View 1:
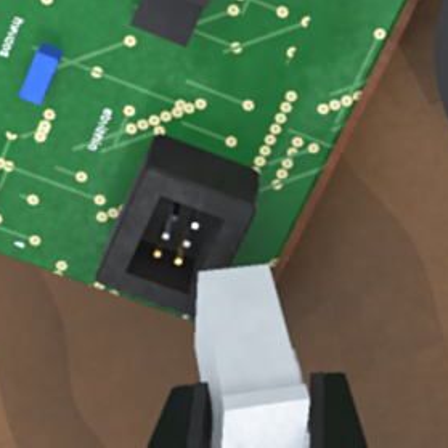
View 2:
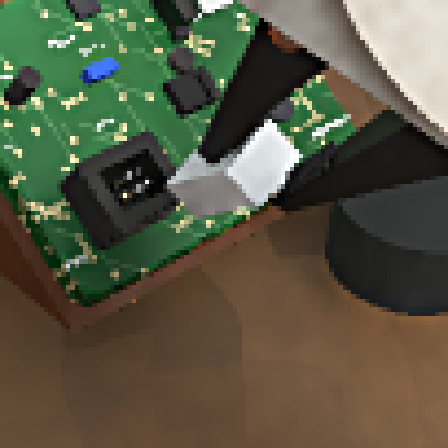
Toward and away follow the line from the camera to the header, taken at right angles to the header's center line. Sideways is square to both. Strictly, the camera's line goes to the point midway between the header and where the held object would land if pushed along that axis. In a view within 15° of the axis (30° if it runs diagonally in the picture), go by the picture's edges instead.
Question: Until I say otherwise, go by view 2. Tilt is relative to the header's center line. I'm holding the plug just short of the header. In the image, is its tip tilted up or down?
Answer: Up
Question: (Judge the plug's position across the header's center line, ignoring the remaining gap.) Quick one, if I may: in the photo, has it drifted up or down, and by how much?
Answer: Down, 8.3 mm
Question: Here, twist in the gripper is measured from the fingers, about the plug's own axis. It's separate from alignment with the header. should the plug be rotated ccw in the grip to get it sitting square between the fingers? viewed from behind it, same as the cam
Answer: yes
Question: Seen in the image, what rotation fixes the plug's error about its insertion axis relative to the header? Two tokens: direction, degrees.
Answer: clockwise 20
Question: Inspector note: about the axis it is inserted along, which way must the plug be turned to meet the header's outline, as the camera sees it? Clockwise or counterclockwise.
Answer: clockwise
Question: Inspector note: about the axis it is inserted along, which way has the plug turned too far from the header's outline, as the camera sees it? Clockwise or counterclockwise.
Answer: counterclockwise
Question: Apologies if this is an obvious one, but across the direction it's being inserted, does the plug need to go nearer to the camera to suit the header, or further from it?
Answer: nearer
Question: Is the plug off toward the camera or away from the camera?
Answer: away from the camera
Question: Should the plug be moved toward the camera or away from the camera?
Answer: toward the camera
